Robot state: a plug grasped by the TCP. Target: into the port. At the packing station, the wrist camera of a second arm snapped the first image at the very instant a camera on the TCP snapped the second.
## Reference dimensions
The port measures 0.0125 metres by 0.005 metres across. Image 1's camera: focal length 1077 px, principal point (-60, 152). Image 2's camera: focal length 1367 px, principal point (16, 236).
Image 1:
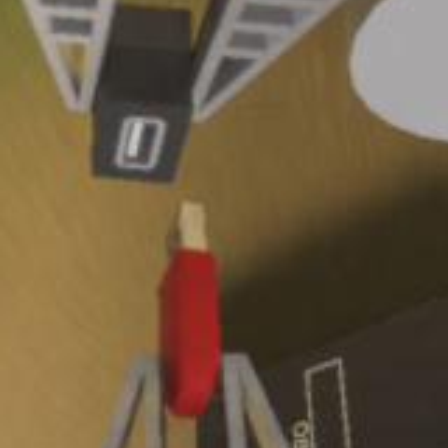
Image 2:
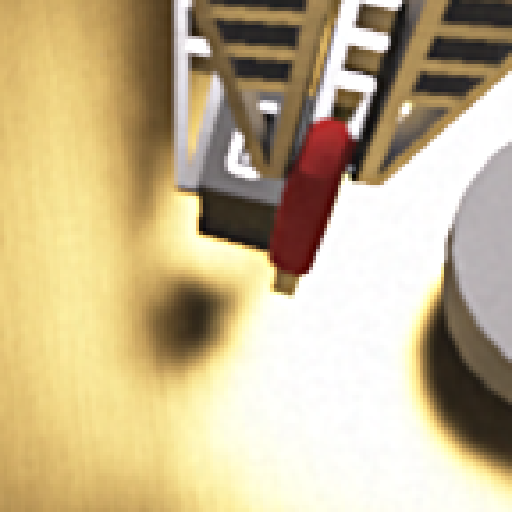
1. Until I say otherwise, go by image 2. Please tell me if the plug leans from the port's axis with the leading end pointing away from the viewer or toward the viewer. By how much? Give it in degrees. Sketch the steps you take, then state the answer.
Leading end at (292, 267)
30 mm back along its center line: (315, 181)
If it were straight, that would be at (312, 195)
The difference has a component of 14.8 px away from the viewer
At about 5.95 px/mm, that's 14.8 / 5.95 = 2.5 mm
Its tail end leans asin(2.5 / 30) = 5° that way, so its leading end points toward the viewer
Final answer: Toward, 5°
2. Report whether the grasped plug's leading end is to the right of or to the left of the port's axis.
Right
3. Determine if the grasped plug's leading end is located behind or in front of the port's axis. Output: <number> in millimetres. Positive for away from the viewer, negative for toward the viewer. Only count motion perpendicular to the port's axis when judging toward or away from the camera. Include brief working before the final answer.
Image 2: leading end at (292, 267), port at (256, 139)
Image 1: leading end at (183, 221), port at (139, 143)
Let g be the gap along the axis, d the offset away from image 2's camera, and s the offset to the right in image 2
s ≈ 10.8 mm
In image 2 it looks -20.8 mm out along the axis: 0.45 g + 0.89 d - 0.04 s = -20.8
In image 1 it looks 15.2 mm out along the axis: 0.79 g - 0.61 d + 0.05 s = 15.2
Solving: g = 0.6 mm, d = -23.2 mm
Final answer: -23.2
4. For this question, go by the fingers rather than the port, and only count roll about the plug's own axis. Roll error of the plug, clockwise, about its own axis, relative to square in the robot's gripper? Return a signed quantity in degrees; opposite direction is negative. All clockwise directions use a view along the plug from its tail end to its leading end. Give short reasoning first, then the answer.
Across its leading end, its midline runs from (280, 263) to (305, 271)
Square in the fingers, that would run from (279, 266) to (306, 268)
So it's rolled about 15° clockwise
Final answer: +15
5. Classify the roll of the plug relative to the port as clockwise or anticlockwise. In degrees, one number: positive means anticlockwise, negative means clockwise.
-5
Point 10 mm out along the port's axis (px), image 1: (139, 188)
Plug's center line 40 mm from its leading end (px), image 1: (190, 403)
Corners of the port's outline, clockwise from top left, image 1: (130, 120), (159, 123), (148, 165), (121, 162)
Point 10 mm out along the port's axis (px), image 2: (260, 113)
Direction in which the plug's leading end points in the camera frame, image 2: [0.06, 0.46, 0.89]
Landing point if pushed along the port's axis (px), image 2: (292, 268)
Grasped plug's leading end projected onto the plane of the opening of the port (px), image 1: (183, 218)
